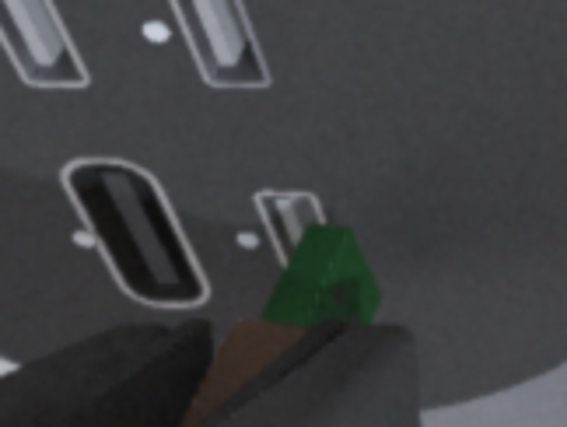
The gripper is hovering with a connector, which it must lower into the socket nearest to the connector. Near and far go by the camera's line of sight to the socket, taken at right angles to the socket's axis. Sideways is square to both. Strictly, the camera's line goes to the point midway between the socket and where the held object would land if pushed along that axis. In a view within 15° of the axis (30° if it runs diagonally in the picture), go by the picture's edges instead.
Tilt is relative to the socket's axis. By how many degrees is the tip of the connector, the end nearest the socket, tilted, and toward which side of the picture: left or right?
5.0° to the right
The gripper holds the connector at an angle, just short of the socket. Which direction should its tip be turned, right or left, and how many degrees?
Left, 5.0 degrees
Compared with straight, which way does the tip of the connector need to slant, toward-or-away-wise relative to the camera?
Away from the camera
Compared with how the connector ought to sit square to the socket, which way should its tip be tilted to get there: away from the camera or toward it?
Away from the camera
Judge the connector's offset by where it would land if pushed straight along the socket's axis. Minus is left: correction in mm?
-5 mm
